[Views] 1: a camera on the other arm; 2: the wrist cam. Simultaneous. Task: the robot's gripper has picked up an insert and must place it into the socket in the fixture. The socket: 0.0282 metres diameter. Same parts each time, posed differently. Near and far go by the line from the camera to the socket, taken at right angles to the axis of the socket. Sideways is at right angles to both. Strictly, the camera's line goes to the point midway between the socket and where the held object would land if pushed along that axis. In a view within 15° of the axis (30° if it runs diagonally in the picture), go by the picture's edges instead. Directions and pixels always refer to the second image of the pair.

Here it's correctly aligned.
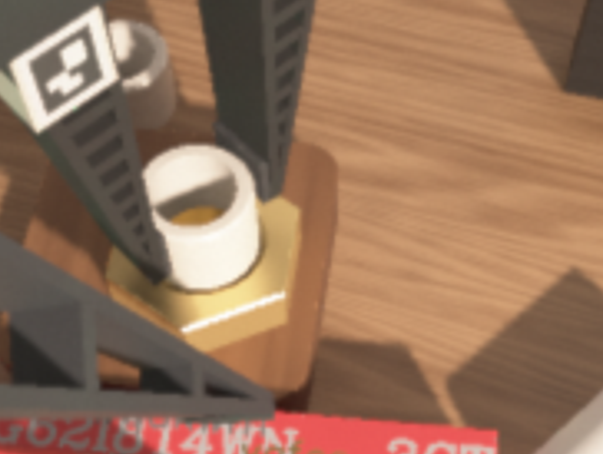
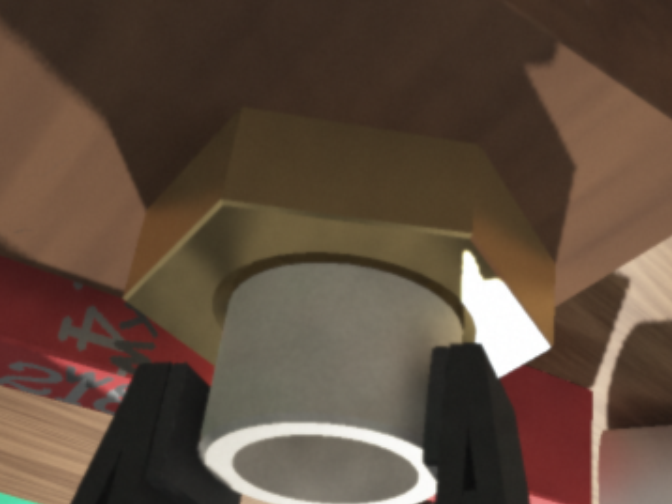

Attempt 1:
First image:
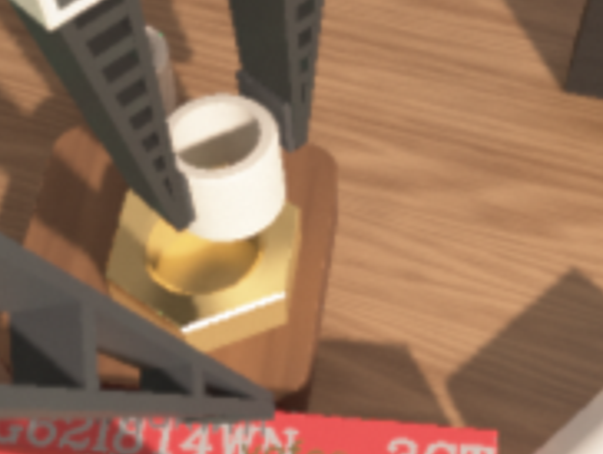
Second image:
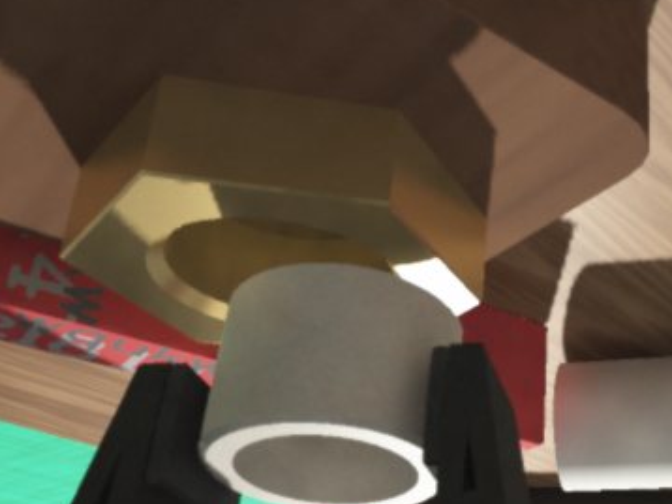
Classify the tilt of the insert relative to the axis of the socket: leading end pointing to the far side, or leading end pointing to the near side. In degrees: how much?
far side, 5.1°
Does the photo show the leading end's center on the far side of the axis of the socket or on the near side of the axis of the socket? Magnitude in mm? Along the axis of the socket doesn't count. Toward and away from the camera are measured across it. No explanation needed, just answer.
near side, 5.5 mm
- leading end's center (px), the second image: [348, 326]

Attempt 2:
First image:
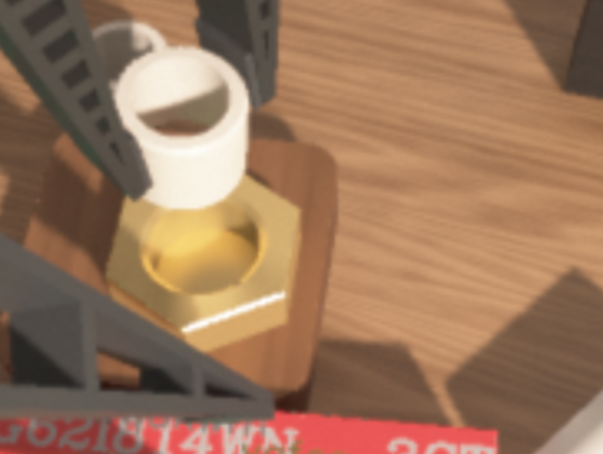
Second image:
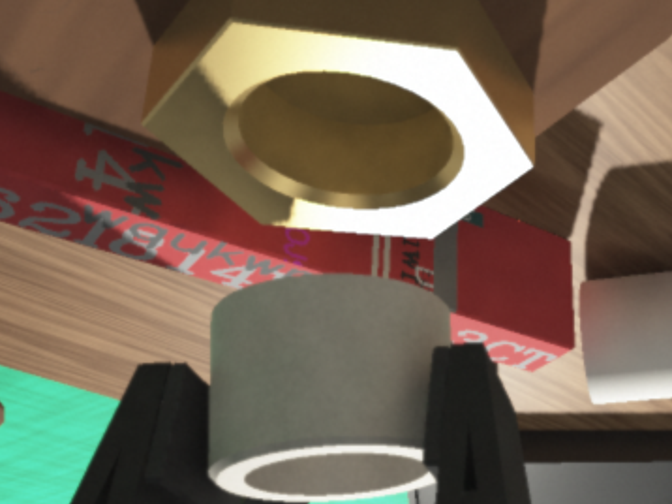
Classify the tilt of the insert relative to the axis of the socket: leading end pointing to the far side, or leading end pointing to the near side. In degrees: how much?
near side, 4.4°
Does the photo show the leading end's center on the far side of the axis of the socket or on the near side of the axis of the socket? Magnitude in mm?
near side, 3.1 mm
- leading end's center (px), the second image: [334, 320]

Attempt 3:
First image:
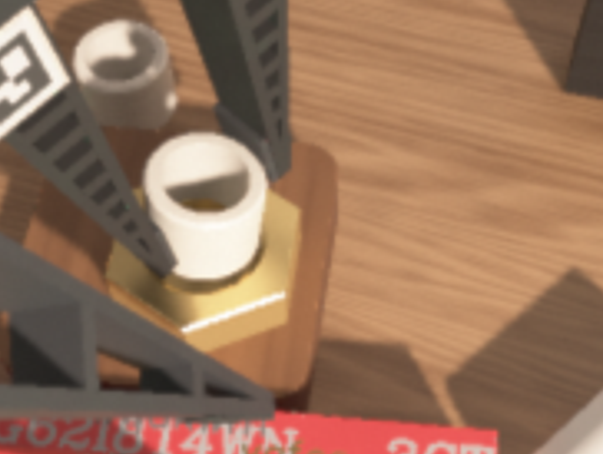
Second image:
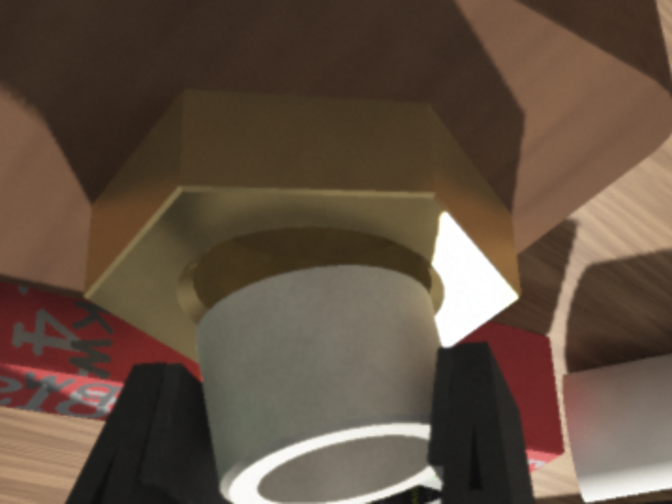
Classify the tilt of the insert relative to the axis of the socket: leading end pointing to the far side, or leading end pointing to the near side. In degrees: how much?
near side, 1.4°
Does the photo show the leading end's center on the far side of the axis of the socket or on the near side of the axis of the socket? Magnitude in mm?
0.0 mm
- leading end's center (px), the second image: [318, 324]

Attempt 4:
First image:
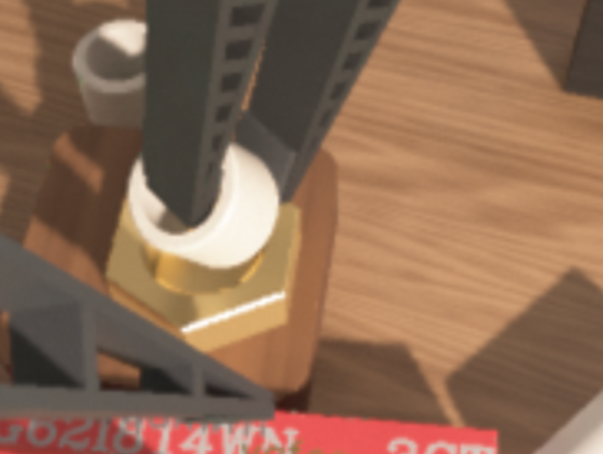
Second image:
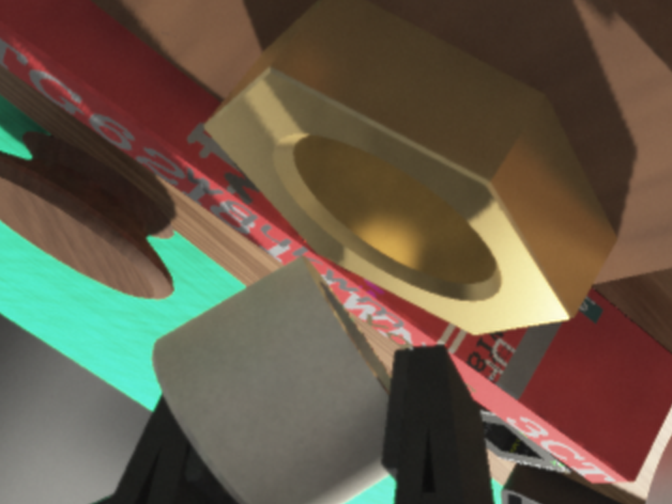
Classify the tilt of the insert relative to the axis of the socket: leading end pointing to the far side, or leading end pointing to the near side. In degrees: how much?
near side, 19.9°
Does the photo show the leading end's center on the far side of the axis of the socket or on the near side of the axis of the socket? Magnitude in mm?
far side, 2.1 mm
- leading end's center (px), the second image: [368, 352]

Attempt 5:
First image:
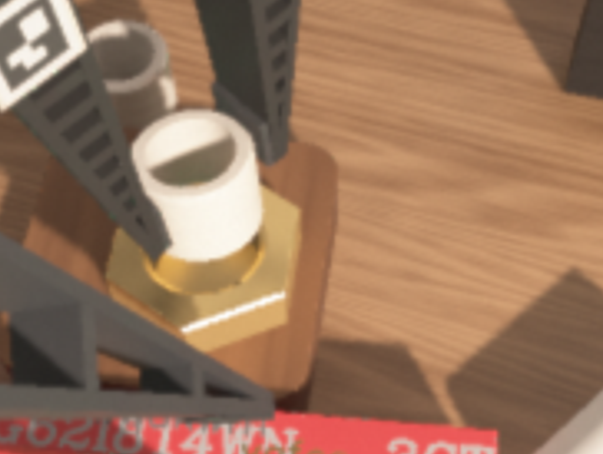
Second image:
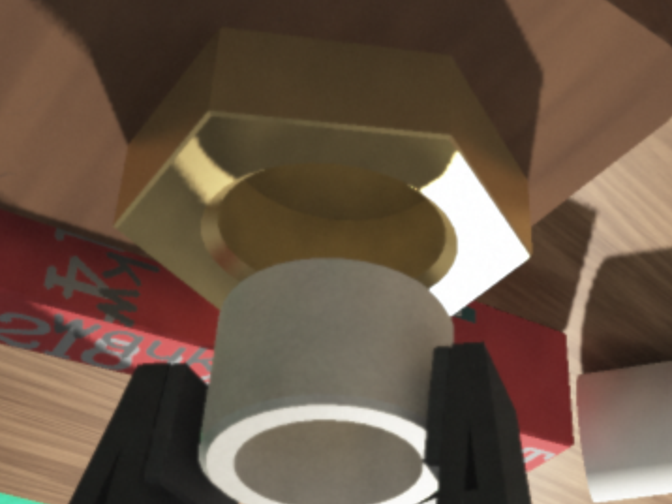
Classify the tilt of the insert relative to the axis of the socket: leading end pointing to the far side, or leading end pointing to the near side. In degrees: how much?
far side, 5.9°
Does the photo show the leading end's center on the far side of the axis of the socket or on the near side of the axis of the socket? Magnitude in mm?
far side, 1.6 mm
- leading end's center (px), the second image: [340, 331]
